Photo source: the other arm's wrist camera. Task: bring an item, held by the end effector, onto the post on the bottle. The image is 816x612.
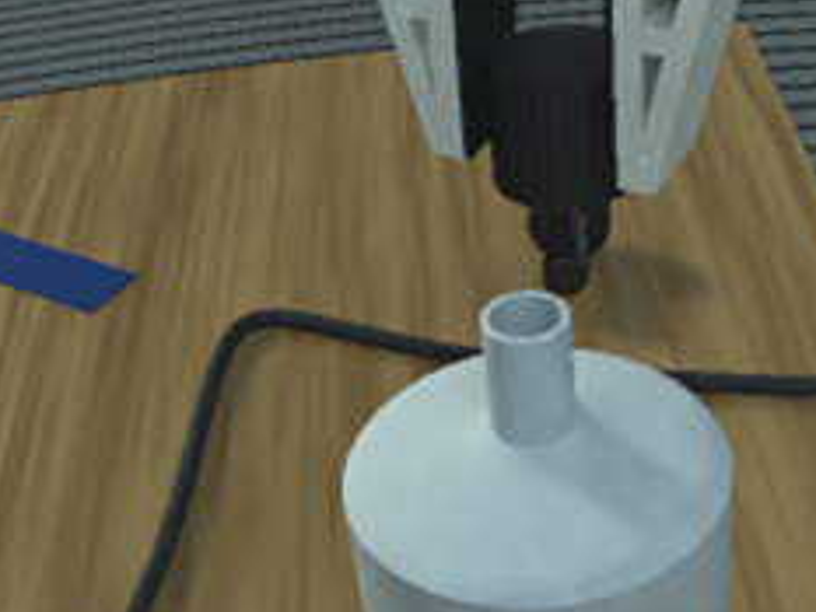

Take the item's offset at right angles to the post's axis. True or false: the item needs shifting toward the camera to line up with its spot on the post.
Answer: True

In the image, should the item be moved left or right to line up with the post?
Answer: Left
